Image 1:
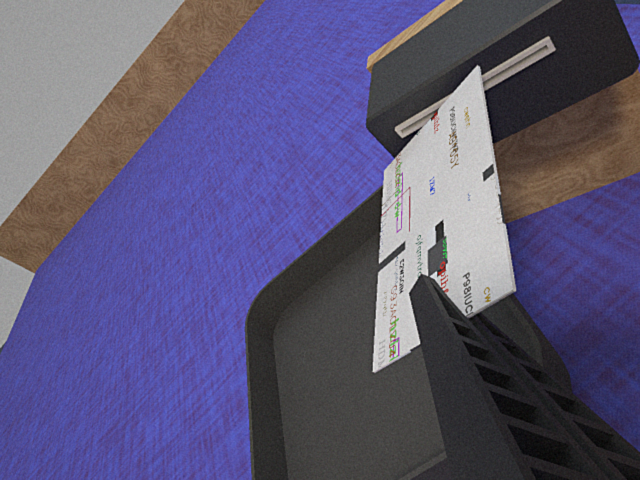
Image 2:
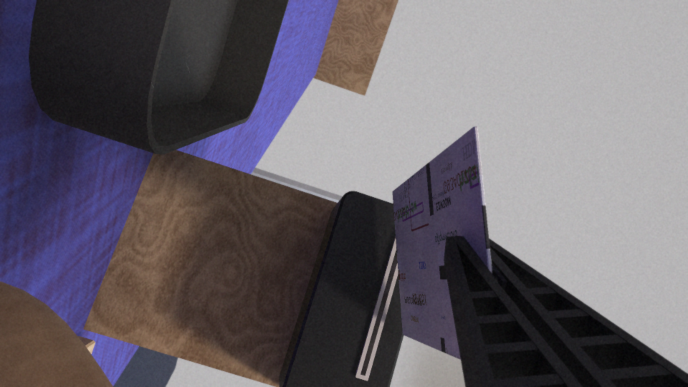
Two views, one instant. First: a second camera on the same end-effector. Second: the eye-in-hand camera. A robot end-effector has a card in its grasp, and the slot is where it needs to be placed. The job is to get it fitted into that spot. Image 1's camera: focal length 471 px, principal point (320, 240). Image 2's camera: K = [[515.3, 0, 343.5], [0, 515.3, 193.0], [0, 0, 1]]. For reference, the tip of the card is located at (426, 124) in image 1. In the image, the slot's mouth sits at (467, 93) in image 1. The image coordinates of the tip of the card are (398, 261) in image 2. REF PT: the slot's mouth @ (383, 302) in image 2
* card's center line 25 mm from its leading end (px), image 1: (427, 171)
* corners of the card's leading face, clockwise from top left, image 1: (474, 68), (476, 69), (388, 169), (386, 168)
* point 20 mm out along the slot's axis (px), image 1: (471, 129)
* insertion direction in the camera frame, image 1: [0.13, -0.77, 0.63]
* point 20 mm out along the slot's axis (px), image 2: (395, 305)
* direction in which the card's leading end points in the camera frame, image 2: [-0.12, 0.17, 0.98]
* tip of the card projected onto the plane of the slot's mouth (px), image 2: (395, 261)
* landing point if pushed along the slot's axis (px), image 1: (426, 116)
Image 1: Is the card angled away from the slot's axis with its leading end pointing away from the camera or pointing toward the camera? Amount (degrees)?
0 degrees
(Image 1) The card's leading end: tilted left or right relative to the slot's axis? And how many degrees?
0 degrees
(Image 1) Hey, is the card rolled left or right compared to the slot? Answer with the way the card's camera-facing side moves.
left
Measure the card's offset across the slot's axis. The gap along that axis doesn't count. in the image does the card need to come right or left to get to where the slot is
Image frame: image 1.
right
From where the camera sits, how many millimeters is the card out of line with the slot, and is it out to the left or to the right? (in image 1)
14.6 mm, to the left
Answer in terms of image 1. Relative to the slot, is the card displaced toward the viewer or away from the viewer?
Away from the viewer
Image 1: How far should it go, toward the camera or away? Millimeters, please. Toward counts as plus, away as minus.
+7.3 mm
